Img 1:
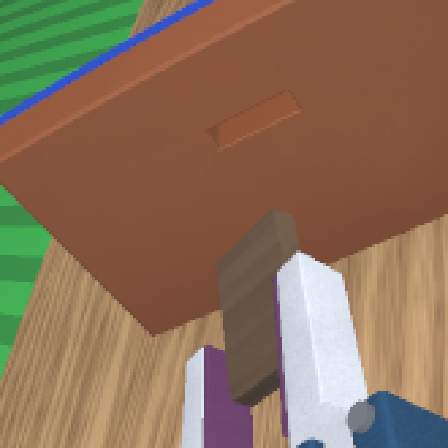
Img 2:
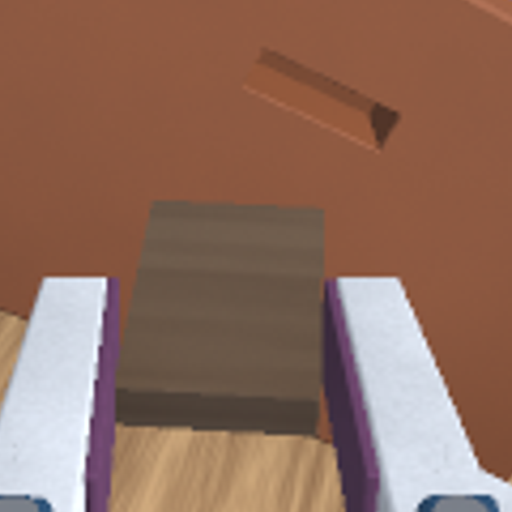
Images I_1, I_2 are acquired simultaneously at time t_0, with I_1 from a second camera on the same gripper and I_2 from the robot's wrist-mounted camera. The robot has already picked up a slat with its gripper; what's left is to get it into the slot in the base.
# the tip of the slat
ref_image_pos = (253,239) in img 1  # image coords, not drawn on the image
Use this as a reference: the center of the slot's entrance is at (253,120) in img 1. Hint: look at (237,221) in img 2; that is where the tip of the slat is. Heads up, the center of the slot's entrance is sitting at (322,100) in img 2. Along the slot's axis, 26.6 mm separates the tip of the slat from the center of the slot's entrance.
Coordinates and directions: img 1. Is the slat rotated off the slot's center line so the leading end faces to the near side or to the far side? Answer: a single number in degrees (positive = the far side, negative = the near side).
-8.6
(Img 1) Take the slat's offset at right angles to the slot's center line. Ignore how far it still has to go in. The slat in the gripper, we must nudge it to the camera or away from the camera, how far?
To the camera, 15 mm.
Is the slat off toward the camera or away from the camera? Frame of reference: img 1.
away from the camera
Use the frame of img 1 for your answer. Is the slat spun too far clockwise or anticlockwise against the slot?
anticlockwise
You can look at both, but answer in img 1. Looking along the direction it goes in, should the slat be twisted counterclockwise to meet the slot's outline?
No.
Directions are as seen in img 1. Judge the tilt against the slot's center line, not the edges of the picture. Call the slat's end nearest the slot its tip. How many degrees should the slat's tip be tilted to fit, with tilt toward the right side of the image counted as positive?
3.4°
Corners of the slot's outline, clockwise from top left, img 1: (206,131), (288,90), (301,109), (219,149)
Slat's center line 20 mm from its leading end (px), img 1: (264,311)
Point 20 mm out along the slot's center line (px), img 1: (258,170)
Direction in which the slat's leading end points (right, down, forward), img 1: [-0.06, -0.81, 0.58]
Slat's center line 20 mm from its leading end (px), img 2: (227,314)
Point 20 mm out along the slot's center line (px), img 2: (334,152)
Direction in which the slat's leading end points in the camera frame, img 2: [0.09, -0.64, 0.77]
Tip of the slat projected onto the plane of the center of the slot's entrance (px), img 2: (234,144)
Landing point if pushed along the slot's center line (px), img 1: (247,168)
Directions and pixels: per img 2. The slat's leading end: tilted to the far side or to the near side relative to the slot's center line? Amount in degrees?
7.3° to the near side
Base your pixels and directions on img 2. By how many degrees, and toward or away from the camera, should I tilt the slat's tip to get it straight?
7.3 degrees, away from the camera.
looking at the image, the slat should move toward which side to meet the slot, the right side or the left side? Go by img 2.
the right side
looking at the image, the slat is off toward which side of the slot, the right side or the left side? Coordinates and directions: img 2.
the left side
